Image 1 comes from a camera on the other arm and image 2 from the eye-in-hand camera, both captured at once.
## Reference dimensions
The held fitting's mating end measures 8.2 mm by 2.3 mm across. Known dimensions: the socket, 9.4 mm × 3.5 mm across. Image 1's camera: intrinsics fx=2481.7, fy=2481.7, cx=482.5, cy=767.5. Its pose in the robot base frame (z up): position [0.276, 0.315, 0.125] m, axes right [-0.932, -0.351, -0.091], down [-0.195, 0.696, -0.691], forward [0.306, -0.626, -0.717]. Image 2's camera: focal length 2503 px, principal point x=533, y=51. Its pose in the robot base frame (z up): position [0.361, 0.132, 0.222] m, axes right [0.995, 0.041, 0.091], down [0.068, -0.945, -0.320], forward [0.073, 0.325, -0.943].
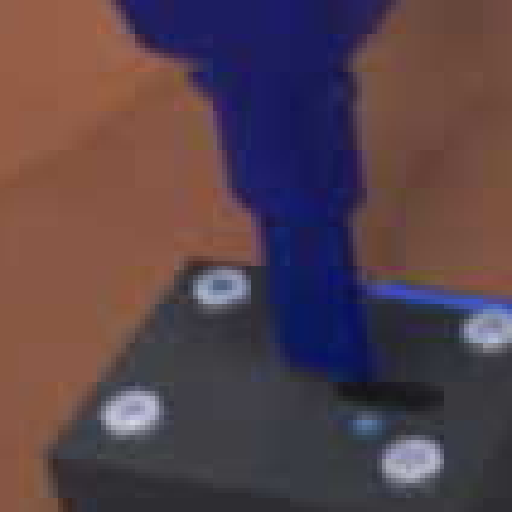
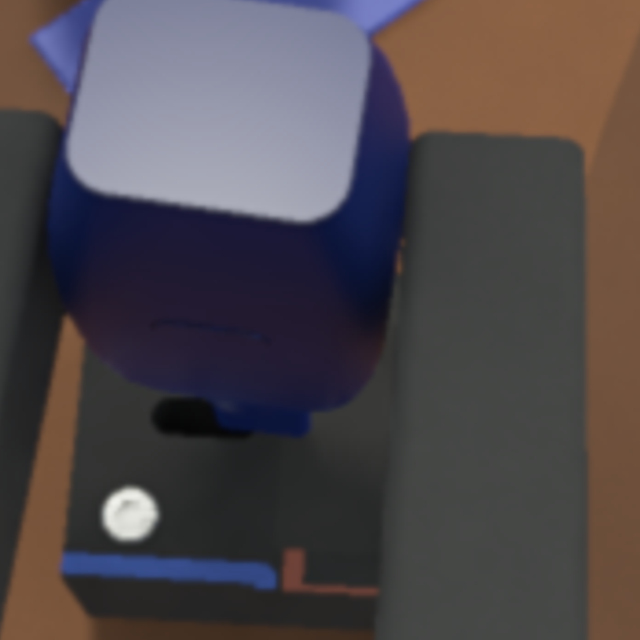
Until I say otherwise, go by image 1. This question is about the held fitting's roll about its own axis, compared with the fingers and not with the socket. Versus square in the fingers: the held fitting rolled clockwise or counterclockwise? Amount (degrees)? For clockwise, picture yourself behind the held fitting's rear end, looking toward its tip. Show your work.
Across its tip, its midline runs from x=286, y=352 to x=369, y=374
Square in the fingers, that would run from x=284, y=355 to x=371, y=371
So it's rolled about 5° clockwise
=> clockwise, 5°

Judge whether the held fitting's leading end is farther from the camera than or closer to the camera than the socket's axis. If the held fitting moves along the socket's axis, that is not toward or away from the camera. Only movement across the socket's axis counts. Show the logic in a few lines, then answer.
Tip at x=327, y=363, socket at x=388, y=393
Gap along the axis ≈ 1.9 mm
Pushed straight in, it lands at x=331, y=382
Its miss has a component of 19.8 px farther from the camera
Scale that way ≈ 7.48 px/mm
Offset = 19.8 / 7.48 = 2.6 mm
=> farther

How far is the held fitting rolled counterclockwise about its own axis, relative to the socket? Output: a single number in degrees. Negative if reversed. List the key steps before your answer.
Across its tip, its midline runs from x=286, y=352 to x=369, y=374
Matched to the socket, that would run from x=284, y=355 to x=371, y=371
So it's rolled about 5° clockwise
=> -5

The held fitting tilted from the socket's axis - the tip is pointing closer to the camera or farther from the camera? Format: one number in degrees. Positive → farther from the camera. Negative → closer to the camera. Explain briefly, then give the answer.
Tip at x=327, y=363
30 mm back along its center line: x=271, y=42
If it were straight, that would be at x=271, y=27
The difference has a component of 13.7 px closer to the camera
At about 7.02 px/mm, that's 13.7 / 7.02 = 2.0 mm
Its rear end leans asin(2.0 / 30) = 4° that way, so its tip points farther from the camera
=> 4

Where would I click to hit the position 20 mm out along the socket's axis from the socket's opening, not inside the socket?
x=357, y=180

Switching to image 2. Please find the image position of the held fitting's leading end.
x=264, y=420

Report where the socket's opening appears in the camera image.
x=204, y=418

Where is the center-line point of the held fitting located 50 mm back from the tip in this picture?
x=240, y=243

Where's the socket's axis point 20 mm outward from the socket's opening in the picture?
x=196, y=372

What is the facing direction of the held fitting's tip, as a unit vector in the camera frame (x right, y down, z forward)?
[-0.07, 0.38, 0.92]

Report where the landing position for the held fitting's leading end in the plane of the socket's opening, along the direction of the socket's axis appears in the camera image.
x=264, y=424

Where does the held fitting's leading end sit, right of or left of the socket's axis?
right

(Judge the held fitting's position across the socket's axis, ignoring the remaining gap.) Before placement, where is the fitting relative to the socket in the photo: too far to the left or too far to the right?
It's too far to the right.

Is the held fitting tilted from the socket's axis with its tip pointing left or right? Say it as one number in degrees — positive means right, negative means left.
1

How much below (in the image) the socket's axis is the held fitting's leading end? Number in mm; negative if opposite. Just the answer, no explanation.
0.4
